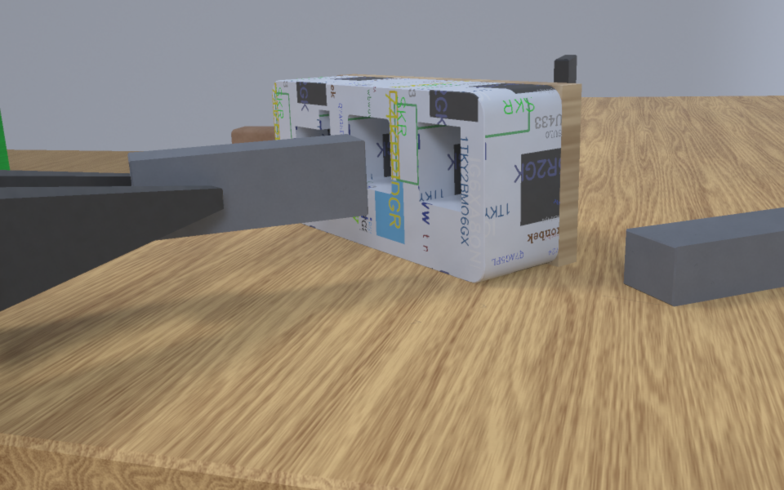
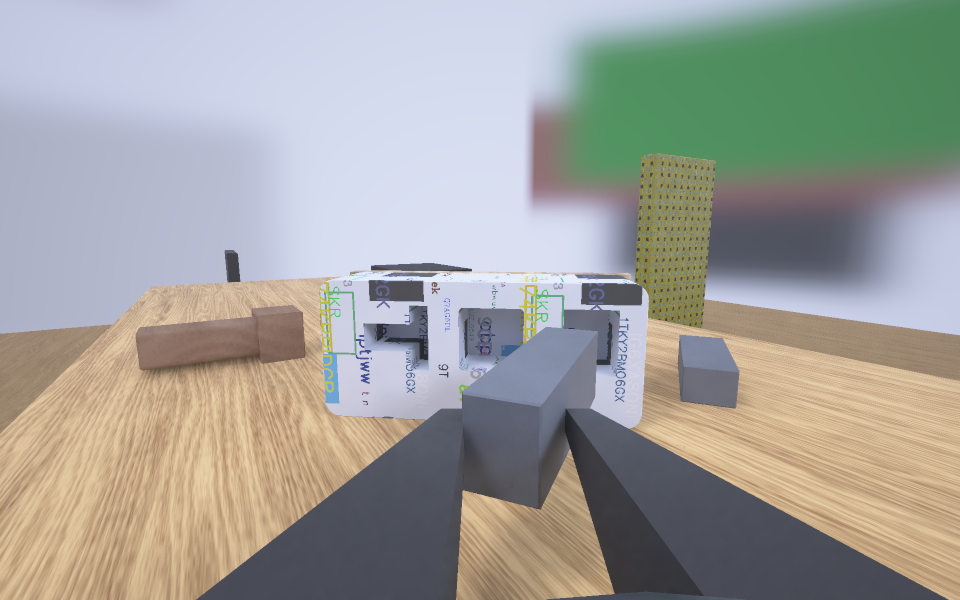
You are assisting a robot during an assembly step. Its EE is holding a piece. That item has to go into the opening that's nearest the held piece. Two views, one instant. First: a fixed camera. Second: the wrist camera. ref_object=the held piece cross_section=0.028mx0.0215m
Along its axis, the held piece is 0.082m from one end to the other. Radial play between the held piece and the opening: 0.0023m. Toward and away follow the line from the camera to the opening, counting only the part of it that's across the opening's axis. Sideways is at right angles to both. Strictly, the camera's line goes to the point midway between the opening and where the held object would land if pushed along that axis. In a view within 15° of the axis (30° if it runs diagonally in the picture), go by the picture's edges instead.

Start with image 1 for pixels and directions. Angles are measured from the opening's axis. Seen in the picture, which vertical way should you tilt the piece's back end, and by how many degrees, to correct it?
Down, 3°
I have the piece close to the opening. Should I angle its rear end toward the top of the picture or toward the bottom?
Bottom
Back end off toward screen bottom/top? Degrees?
Toward screen top, 3°
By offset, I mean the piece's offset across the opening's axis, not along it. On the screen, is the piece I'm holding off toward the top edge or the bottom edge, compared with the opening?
top
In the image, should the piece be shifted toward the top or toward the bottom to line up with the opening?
Toward the bottom
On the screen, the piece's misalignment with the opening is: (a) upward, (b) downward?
(a) upward
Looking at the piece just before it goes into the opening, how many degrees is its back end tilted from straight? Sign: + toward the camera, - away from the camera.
-17°
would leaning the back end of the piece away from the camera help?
no
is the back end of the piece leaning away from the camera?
yes
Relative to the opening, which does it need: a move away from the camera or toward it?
toward
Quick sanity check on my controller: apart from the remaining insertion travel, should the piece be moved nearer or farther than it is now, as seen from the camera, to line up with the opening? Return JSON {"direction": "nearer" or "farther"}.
{"direction": "nearer"}
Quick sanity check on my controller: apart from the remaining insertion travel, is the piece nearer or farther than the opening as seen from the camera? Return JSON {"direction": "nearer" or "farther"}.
{"direction": "farther"}
